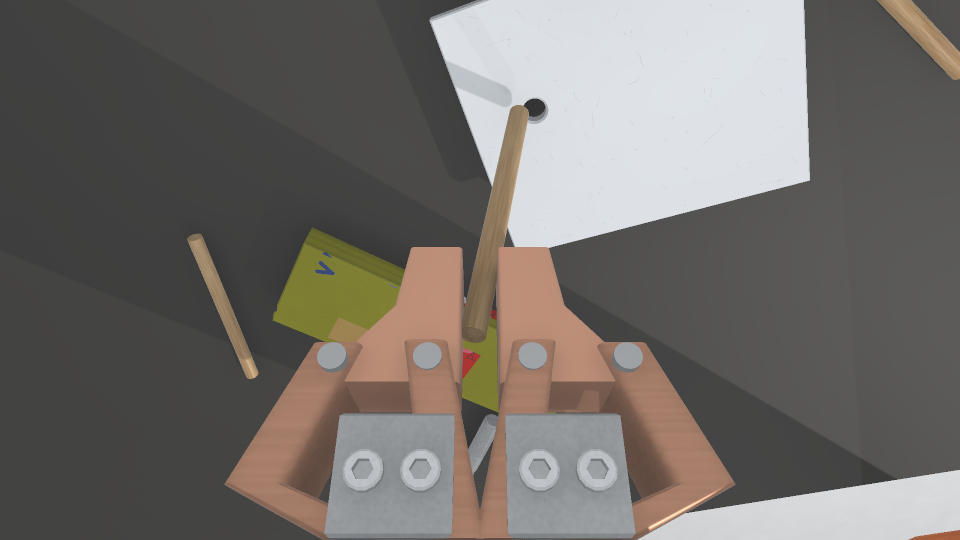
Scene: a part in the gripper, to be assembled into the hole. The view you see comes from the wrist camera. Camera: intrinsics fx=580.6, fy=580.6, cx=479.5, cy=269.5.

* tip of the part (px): (519, 113)
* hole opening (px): (534, 110)
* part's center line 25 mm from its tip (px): (505, 177)
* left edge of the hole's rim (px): (522, 111)
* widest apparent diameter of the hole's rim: 24 px
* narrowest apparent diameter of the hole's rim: 22 px
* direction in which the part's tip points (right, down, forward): [0.17, -0.76, 0.63]
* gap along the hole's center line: 0.41 cm
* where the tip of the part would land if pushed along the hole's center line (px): (519, 107)
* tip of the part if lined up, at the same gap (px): (534, 116)

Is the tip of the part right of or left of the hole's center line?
left

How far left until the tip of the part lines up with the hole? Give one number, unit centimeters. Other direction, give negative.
-0.39

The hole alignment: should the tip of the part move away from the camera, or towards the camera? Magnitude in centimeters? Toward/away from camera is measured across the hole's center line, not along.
0.10 cm away

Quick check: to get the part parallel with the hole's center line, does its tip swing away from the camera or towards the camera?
away

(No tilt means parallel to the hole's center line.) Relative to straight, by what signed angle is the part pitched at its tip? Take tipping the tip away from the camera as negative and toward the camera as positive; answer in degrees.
+14°
